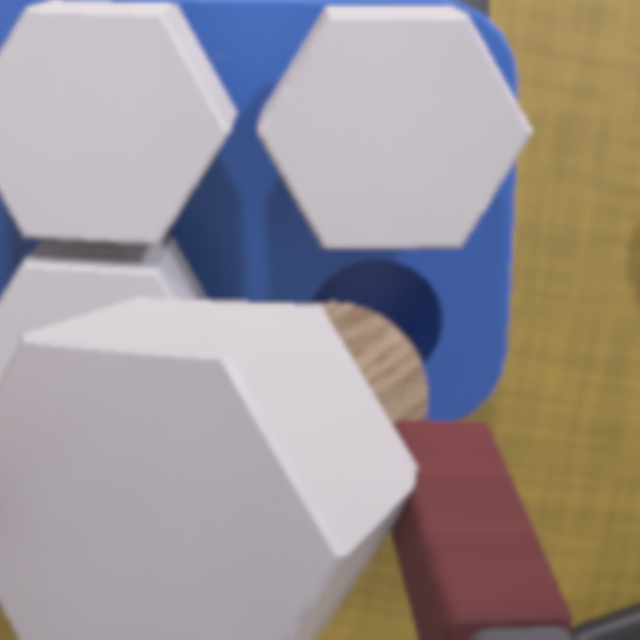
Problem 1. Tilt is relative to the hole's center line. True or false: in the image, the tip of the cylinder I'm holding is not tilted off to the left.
True

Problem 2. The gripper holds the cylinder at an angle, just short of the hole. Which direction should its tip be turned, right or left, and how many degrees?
Left, 21 degrees

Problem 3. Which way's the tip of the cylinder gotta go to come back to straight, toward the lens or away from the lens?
Toward

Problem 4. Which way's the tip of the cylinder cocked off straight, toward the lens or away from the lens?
Away

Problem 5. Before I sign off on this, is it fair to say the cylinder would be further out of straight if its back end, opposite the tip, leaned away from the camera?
No

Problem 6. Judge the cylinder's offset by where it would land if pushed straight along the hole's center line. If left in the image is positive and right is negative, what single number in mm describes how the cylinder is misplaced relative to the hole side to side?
+5.0 mm

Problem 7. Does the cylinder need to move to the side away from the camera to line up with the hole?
Yes

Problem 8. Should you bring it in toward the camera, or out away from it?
Out away from it

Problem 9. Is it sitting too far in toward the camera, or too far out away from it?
Too far in toward the camera
